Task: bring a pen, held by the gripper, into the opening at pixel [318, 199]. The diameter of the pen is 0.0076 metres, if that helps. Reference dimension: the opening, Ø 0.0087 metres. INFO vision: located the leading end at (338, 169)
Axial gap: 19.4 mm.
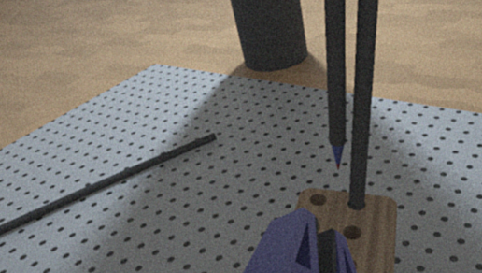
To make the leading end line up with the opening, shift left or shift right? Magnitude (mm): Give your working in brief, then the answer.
Leading end at (338, 169), opening at (318, 199)
Gap along the axis ≈ 19.4 mm
Pushed straight in, it lands at (337, 200)
Its miss has a component of 19.3 px right
Scale that way ≈ 2.05 px/mm
Offset = 19.3 / 2.05 = 9.4 mm
So: left, 9.4 mm

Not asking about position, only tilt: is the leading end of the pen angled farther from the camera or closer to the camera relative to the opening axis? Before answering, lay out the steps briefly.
Leading end at (338, 169)
50 mm back along its center line: (336, 74)
If it were straight, that would be at (340, 71)
The difference has a component of 3.3 px closer to the camera
At about 1.12 px/mm, that's 3.3 / 1.12 = 2.9 mm
Its tail end leans asin(2.9 / 50) = 3° that way, so its leading end points farther from the camera
So: farther

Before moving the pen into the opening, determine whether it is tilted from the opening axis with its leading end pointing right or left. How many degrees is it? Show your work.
Leading end at (338, 169)
50 mm back along its center line: (336, 74)
If it were straight, that would be at (340, 71)
The difference has a component of 4.5 px left
At about 2.52 px/mm, that's 4.5 / 2.52 = 1.8 mm
Its tail end leans asin(1.8 / 50) = 2° that way, so its leading end points right
So: right, 2°

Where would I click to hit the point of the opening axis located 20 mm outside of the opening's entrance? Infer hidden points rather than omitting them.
(317, 167)

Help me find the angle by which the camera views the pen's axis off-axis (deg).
48°

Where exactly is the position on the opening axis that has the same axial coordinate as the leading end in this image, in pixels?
(317, 168)
